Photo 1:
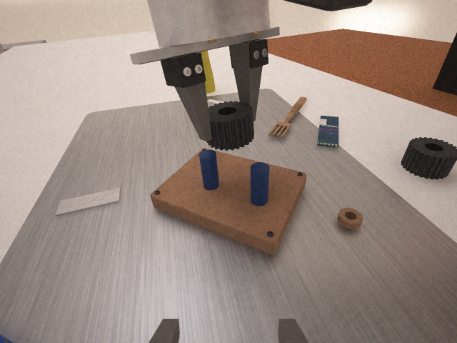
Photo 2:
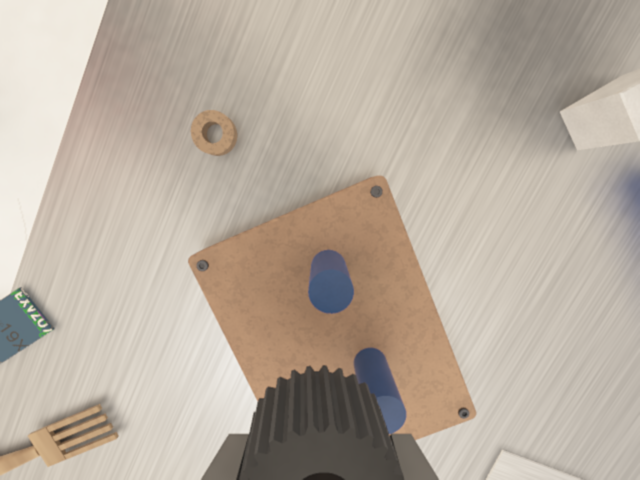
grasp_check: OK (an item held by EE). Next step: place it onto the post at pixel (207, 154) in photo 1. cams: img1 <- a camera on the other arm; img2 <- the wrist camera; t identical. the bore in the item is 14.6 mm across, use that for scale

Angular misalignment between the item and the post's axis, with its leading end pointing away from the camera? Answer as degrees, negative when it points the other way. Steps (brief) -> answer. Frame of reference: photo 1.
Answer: Leading end at (230,137)
20 mm back along its center line: (227,115)
If it were straight, that would be at (229,114)
The difference has a component of 0.1 px closer to the camera
At about 0.54 px/mm, that's 0.1 / 0.54 = 0.2 mm
Its rear end leans asin(0.2 / 20) = 1° that way, so its leading end points farther from the camera
So: 1
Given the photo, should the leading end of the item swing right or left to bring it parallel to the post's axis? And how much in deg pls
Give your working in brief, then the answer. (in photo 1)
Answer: Leading end at (230,137)
20 mm back along its center line: (227,115)
If it were straight, that would be at (229,114)
The difference has a component of 1.6 px left
At about 1.3 px/mm, that's 1.6 / 1.3 = 1.2 mm
Its rear end leans asin(1.2 / 20) = 3° that way, so its leading end points right
So: left, 3 degrees
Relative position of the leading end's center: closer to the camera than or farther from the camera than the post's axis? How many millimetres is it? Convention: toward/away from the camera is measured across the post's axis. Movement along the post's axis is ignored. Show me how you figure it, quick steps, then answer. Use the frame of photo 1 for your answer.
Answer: Photo 1: leading end at (230,137), post at (207,154)
Photo 2: leading end at (317,424), post at (385,415)
Let g be the gap along the axis, d the offset away from photo 1's camera, and s the offset to the right in photo 1
s ≈ 19.7 mm
In photo 1 it looks 11.0 mm out along the axis: 0.85 g + 0.53 d - 0.03 s = 11.0
In photo 2 it looks -20.2 mm across the axis (right is positive): -0.77 d - 0.64 s = -20.2
Solving: g = 7.5 mm, d = 9.9 mm
So: farther, 9.9 mm
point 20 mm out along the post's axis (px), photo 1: (204,131)
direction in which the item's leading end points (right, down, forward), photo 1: [0.11, 0.79, 0.60]
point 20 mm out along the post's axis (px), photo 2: (400,467)
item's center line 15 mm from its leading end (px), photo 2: (320,467)
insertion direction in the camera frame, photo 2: [0.00, -0.16, 0.99]
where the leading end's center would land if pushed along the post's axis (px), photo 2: (317,407)
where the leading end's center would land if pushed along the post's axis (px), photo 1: (230,145)
